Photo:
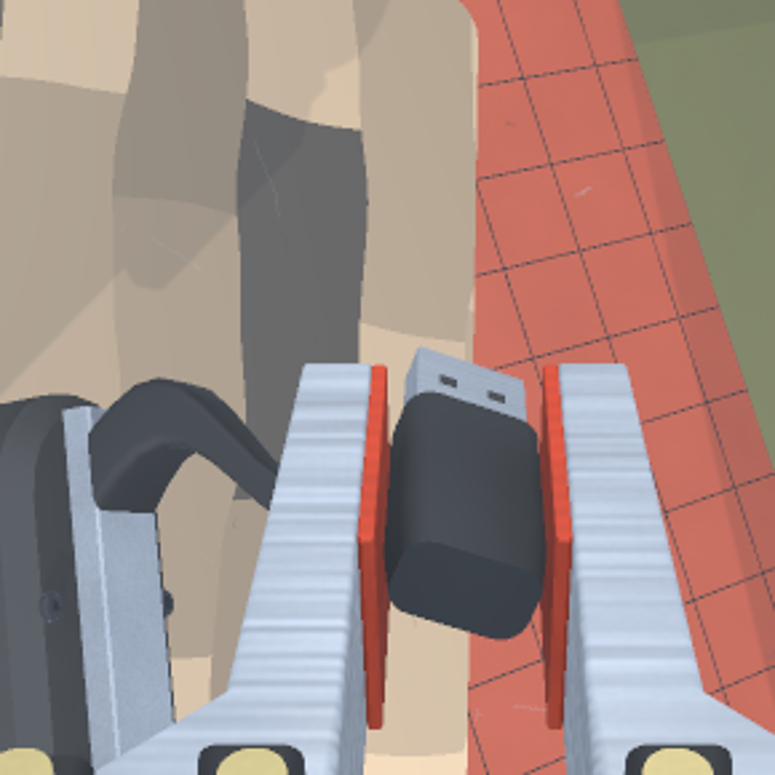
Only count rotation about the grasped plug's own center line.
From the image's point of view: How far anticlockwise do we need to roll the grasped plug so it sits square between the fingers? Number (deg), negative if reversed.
21
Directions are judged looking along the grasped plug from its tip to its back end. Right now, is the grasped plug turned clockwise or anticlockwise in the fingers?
Anticlockwise
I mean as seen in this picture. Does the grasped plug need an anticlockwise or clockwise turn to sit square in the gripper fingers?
Anticlockwise
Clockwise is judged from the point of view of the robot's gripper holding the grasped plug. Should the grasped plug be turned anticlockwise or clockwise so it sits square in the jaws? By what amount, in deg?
Anticlockwise, 21 degrees
